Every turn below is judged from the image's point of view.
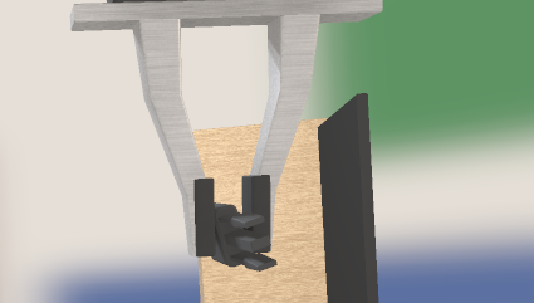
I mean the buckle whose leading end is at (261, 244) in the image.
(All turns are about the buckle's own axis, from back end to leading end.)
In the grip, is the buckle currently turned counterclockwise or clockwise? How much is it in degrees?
16° counterclockwise
